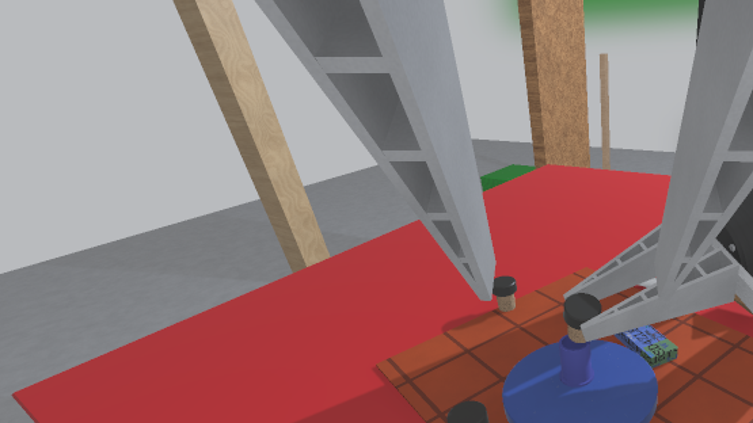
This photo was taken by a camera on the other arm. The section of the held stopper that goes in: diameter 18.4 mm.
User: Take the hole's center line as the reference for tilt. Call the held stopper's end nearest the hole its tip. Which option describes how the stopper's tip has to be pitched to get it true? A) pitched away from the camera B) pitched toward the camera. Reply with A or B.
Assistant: B
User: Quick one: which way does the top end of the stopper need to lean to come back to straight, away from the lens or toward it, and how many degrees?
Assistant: Away from the lens, 18°
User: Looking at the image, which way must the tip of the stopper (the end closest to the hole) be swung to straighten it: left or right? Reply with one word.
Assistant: right
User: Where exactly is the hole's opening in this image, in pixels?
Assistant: (574, 341)
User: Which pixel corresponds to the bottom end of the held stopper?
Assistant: (579, 333)
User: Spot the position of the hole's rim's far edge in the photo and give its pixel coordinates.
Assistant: (573, 334)
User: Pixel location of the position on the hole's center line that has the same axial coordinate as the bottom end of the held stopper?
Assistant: (573, 332)
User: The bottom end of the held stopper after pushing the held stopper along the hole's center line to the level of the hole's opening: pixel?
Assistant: (580, 342)
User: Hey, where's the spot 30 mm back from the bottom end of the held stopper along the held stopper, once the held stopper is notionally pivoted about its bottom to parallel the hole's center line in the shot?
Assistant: (577, 298)
